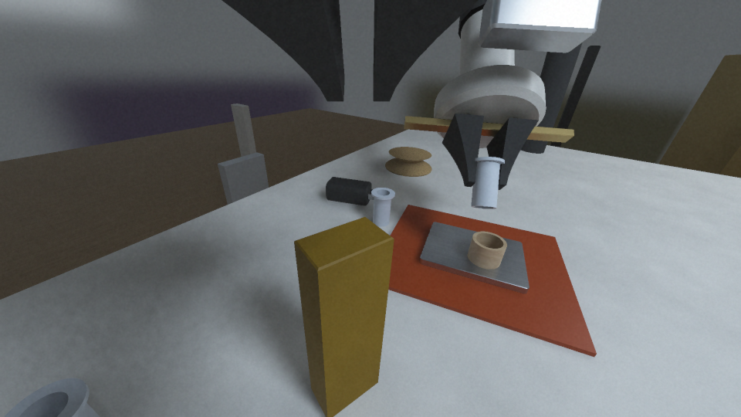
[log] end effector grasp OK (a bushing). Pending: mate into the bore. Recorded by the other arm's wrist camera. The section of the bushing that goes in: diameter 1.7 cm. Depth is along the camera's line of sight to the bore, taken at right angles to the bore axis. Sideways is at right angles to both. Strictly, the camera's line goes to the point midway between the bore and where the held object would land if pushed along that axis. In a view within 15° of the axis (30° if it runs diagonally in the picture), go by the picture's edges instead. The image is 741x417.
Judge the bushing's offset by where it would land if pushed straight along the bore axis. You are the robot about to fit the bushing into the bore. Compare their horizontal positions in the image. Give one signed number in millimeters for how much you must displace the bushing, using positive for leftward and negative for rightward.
-11 mm

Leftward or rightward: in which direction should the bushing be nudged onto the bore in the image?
Rightward

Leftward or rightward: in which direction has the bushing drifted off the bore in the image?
Leftward

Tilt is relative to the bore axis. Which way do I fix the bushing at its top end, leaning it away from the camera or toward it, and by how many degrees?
Toward the camera, 32°

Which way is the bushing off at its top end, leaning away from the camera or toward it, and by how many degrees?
Away from the camera, 32°

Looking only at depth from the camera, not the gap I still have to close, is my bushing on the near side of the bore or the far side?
It's on the near side.

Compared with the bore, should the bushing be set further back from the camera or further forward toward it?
Further back

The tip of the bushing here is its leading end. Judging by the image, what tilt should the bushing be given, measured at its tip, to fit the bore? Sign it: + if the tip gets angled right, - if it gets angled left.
-12°

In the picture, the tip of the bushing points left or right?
right
